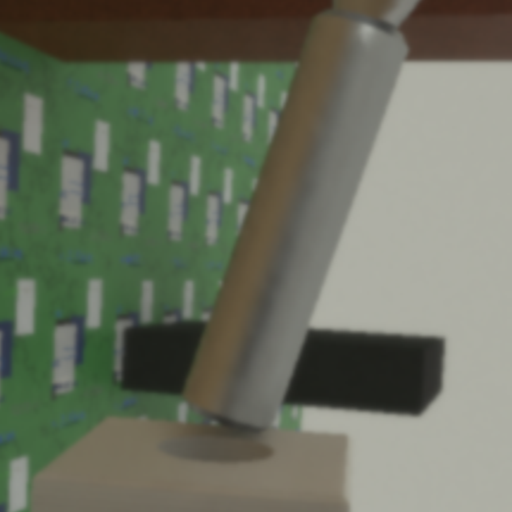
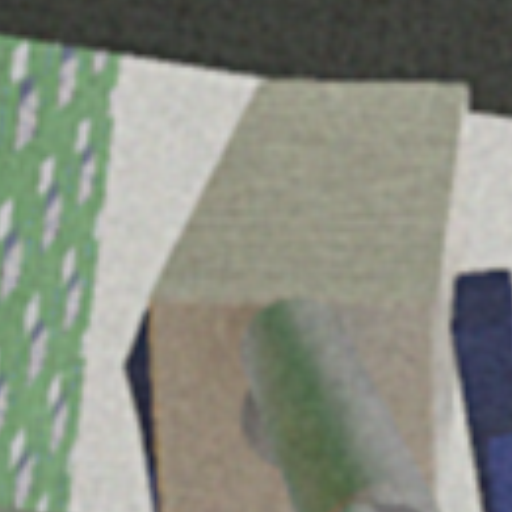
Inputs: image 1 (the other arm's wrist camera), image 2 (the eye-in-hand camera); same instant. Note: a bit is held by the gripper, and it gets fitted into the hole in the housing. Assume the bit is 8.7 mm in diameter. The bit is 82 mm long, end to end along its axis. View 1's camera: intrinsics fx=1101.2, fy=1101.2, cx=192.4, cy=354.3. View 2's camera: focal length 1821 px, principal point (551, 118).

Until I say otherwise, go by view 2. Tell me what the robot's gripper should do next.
Swing the bit's tail end 15° left and 8° farther from the camera, pivoting on its leading end. Shift the bit 2.3 mm right and 7.1 mm farther from the camera. Then guide it straight in.
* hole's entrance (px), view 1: (215, 448)
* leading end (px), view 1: (224, 418)
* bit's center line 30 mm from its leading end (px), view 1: (336, 101)
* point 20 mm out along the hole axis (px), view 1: (227, 210)
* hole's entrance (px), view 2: (299, 419)
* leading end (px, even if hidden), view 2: (292, 343)
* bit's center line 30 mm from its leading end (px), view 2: (362, 505)
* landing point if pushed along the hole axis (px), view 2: (294, 337)
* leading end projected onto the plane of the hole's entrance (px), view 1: (223, 431)
